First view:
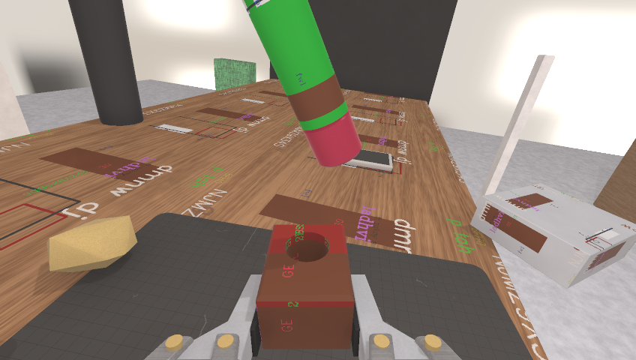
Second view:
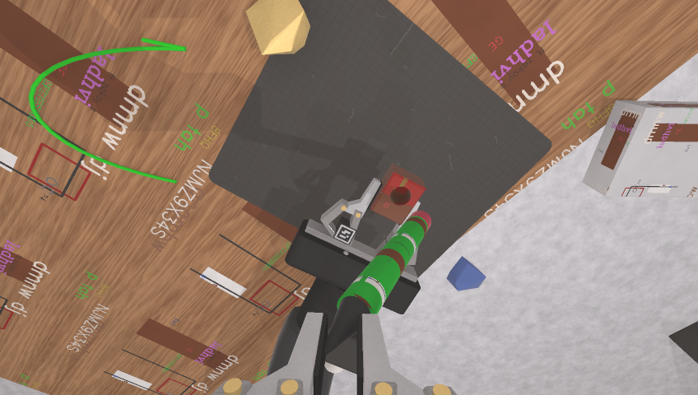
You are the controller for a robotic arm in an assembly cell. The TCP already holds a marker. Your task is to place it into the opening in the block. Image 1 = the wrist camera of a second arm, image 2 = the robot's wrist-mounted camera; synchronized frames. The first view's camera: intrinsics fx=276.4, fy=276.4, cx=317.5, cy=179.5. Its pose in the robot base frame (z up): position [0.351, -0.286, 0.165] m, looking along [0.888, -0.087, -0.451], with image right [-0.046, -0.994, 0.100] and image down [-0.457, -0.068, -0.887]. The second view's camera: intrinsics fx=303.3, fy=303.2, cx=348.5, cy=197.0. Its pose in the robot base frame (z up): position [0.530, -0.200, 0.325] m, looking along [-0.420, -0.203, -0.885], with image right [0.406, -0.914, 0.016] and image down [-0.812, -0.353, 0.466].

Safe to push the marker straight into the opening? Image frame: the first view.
No. Tilt the marker's rear end 23 degrees to the right and 2 degrees further from the camera, pivoting on its leading end. Shift the marker 12 mm to the left and 4 mm nearer to the camera. Then push it straight in.
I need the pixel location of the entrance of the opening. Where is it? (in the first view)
(307, 246)
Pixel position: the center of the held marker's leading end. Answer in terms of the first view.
(340, 155)
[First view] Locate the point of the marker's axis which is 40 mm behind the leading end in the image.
(291, 38)
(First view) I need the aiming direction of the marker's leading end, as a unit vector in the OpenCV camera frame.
[0.39, 0.81, 0.44]
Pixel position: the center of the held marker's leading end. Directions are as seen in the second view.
(420, 220)
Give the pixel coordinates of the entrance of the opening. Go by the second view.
(400, 196)
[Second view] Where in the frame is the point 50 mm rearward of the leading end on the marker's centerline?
(402, 245)
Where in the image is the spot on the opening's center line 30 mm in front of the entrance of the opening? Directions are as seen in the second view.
(403, 212)
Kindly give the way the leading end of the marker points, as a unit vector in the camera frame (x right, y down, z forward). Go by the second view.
[0.43, -0.24, 0.87]
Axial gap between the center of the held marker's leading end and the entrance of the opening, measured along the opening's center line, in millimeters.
38 mm
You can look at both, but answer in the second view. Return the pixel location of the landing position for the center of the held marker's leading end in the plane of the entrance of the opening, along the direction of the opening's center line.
(414, 199)
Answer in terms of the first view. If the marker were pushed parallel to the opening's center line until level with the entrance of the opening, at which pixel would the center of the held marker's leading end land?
(337, 240)
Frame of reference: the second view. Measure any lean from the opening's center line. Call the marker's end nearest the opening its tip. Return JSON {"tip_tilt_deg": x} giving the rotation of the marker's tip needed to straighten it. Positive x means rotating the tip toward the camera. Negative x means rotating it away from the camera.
{"tip_tilt_deg": 15}
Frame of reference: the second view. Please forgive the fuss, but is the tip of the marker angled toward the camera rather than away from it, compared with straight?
No
